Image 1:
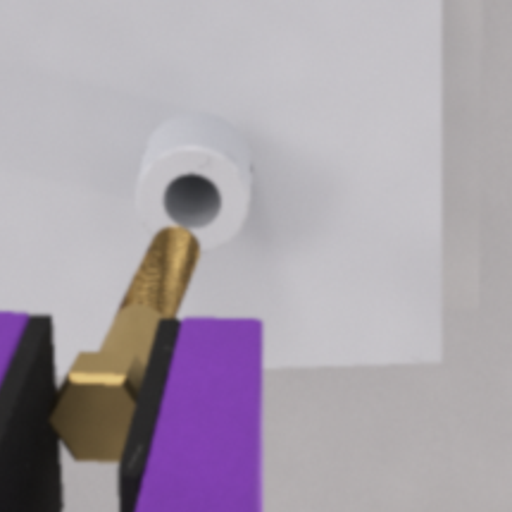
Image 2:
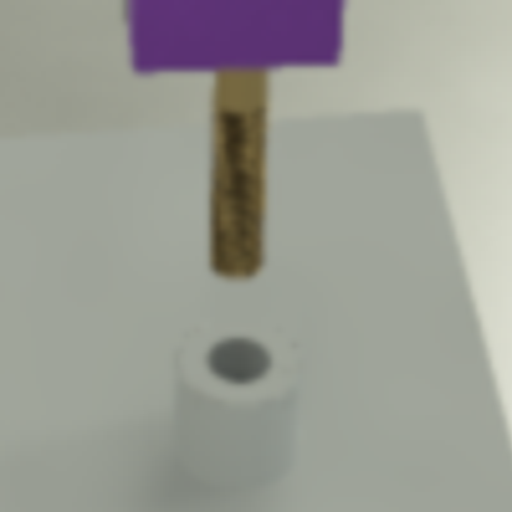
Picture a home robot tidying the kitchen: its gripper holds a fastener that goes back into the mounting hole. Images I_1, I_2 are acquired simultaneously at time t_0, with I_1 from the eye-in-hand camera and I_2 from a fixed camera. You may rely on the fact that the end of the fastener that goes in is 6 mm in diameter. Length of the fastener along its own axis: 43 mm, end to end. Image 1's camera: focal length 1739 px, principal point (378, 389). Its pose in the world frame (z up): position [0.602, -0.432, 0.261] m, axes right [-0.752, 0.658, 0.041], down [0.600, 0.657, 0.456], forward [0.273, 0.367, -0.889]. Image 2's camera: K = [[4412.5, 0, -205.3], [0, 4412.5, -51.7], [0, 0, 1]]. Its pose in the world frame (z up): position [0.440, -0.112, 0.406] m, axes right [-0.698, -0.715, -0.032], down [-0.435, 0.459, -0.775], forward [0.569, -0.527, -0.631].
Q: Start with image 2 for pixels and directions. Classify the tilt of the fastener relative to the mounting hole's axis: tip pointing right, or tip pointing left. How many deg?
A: right, 1 degree
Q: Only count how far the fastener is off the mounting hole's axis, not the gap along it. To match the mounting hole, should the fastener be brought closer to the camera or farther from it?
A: Closer
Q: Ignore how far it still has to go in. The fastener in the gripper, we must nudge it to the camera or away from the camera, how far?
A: To the camera, 1.1 mm.
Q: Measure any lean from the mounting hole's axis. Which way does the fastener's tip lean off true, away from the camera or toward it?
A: Toward
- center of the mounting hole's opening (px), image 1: (192, 201)
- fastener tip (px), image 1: (176, 248)
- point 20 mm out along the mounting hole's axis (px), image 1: (182, 265)
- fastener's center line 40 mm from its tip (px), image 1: (105, 407)
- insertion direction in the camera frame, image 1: [-0.04, -0.46, 0.89]
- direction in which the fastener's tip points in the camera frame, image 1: [0.07, -0.45, 0.89]
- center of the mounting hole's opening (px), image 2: (239, 360)
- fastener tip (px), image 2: (236, 264)
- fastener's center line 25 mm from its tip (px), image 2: (241, 76)
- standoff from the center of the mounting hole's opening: 13.4 mm
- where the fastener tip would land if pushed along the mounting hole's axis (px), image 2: (232, 353)
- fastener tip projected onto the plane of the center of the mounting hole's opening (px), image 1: (182, 206)
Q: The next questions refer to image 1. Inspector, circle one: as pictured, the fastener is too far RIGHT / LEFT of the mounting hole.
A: Left
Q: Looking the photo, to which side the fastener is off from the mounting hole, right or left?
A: Left
